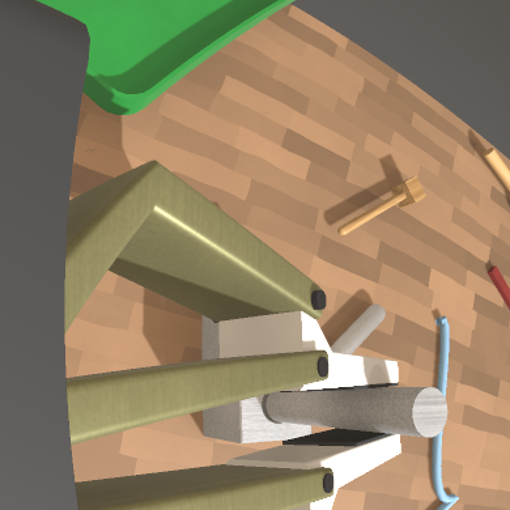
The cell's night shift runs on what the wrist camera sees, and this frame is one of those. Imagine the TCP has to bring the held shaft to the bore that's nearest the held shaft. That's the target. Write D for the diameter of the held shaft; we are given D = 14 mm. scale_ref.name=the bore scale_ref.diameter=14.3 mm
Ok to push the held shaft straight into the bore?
Yes. It's lined up and straight, so push it straight in.
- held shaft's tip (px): (281, 404)
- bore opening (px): (278, 404)
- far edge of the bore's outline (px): (293, 405)
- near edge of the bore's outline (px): (262, 404)
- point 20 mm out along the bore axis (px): (303, 405)
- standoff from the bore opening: 2.7 mm
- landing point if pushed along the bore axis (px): (278, 404)
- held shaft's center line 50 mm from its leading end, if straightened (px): (356, 407)
